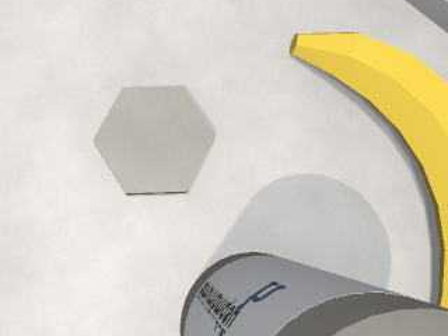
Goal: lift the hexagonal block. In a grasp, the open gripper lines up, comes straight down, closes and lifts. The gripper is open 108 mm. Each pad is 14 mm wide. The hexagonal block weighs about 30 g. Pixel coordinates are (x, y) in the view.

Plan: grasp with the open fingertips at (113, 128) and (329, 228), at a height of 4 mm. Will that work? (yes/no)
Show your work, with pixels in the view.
Way in: a finger hits the hexagonal block at (102, 137).
Answer: no
